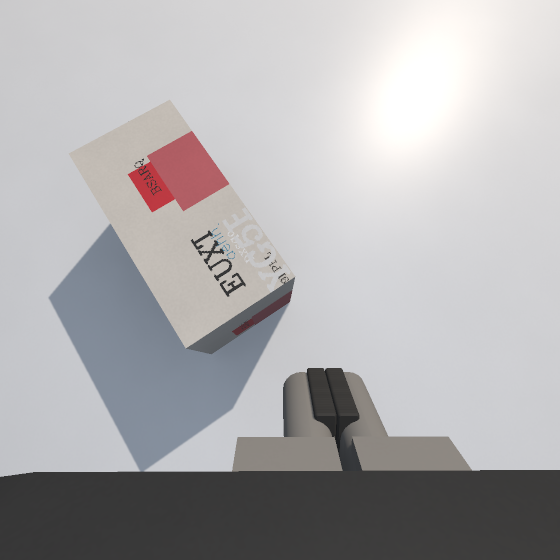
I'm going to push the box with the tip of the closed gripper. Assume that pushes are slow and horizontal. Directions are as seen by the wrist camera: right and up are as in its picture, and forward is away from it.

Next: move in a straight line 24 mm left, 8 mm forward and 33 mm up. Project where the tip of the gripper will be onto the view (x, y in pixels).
[252, 293]

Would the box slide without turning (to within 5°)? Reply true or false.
true
